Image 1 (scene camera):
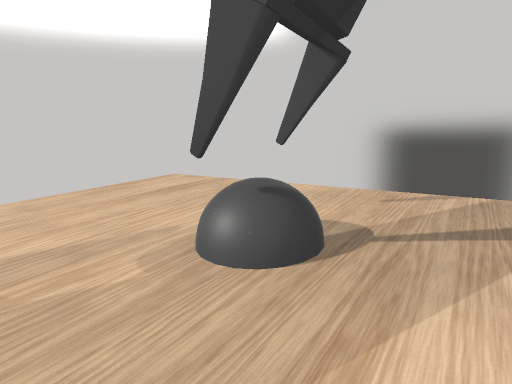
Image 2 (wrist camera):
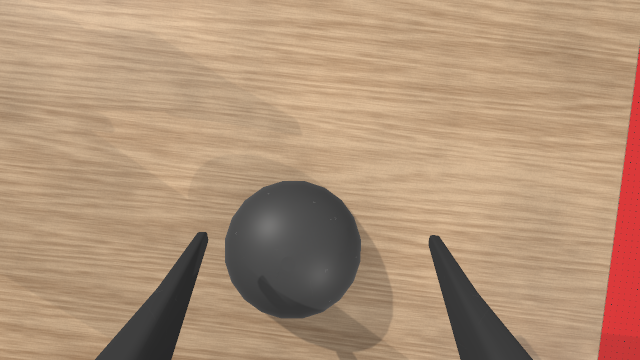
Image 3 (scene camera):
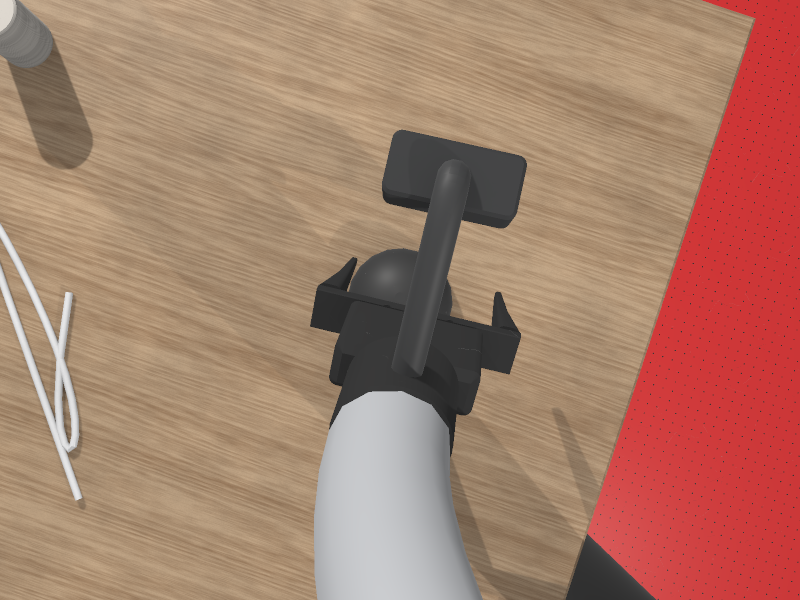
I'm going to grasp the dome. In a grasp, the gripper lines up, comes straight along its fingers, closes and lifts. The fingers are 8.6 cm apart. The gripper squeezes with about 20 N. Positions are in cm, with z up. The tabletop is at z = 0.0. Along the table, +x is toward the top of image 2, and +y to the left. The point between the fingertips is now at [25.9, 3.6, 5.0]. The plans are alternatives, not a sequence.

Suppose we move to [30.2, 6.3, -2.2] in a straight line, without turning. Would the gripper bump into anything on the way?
Yes.

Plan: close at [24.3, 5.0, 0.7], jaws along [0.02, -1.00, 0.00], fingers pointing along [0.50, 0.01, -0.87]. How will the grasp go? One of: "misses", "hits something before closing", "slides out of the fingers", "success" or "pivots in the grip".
success

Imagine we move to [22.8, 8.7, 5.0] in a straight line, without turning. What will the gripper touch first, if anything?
Nothing
